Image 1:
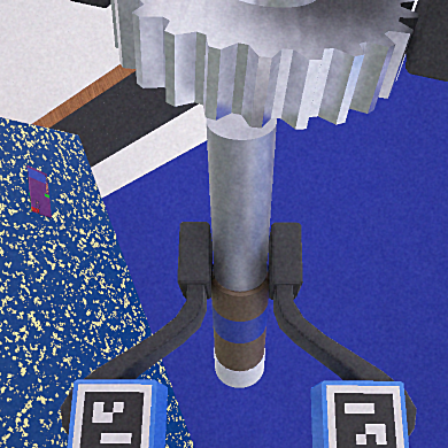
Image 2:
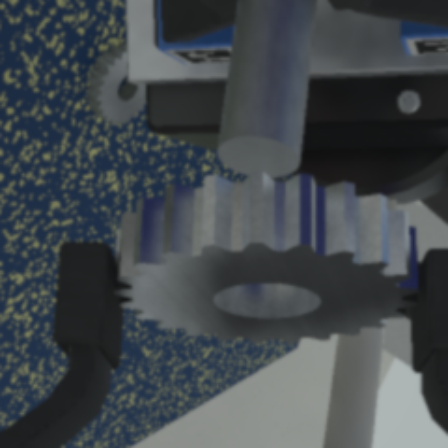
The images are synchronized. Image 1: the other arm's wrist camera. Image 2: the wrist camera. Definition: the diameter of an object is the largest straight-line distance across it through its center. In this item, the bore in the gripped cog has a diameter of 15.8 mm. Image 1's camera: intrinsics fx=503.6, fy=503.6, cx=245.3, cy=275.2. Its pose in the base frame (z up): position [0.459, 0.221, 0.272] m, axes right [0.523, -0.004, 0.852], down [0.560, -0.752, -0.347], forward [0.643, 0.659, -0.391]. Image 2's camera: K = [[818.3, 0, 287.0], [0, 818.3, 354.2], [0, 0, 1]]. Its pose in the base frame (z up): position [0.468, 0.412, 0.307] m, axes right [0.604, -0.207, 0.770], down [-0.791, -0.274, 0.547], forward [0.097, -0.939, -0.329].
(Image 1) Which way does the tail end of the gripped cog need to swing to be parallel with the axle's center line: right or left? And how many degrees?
5 deg left
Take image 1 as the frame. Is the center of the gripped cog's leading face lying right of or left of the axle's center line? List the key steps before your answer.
Leading end at [258, 48], axle at [241, 119]
Gap along the axis ≈ 13.5 mm
Pushed straight on, it lands at [256, 123]
Its miss has a component of 14.8 px right
Scale that way ≈ 5.54 px/mm
Offset = 14.8 / 5.54 = 2.7 mm
Final answer: Right
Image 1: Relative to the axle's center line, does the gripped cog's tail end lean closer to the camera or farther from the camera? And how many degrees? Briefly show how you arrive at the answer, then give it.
If it were straight, the gripped cog would be seen about 66° from end-on
It's seen about 65° from end-on
Its tail end leans 66 - 65 = 1° closer to the camera, so its leading end points farther from the camera
Final answer: 1 deg closer
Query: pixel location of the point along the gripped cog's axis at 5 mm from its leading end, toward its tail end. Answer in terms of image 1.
[262, 16]
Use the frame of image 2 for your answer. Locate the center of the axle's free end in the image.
[258, 158]
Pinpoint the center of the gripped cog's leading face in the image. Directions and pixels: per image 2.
[268, 242]
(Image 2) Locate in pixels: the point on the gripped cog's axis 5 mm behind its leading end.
[267, 273]
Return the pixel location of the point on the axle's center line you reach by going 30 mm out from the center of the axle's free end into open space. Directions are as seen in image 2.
[236, 343]
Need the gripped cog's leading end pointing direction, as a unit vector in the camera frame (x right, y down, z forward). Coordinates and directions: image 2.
[0.01, -0.96, 0.26]
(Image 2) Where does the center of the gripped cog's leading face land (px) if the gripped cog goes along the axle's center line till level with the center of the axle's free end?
[277, 161]
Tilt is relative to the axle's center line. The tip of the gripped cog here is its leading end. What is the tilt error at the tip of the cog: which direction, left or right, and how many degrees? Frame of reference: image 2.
Left, 5°
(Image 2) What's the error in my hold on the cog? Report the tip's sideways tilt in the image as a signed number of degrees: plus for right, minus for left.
-5°
